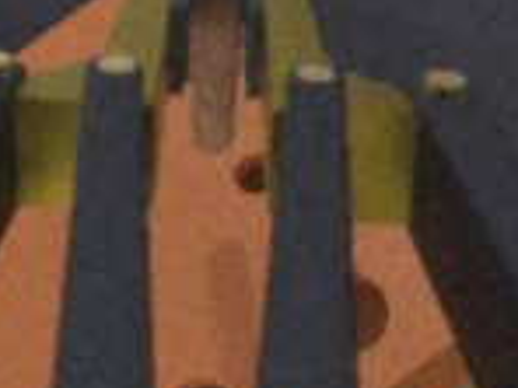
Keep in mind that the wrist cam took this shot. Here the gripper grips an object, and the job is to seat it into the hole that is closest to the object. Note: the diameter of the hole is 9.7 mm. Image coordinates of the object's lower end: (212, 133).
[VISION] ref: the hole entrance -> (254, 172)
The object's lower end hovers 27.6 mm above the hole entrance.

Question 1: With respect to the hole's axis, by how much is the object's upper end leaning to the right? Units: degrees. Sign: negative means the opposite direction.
+20
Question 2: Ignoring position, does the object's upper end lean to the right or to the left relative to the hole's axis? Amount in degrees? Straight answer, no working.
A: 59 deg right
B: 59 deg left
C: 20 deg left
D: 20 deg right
D
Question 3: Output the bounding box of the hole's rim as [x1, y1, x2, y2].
[233, 151, 274, 193]
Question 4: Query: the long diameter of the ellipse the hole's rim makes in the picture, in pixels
43
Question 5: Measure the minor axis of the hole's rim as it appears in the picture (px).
39
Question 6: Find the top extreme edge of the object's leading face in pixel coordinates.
(212, 113)
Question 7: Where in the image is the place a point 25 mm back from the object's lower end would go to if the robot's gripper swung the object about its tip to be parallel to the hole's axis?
(170, 82)
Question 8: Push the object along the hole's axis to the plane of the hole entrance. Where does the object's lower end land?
(253, 181)
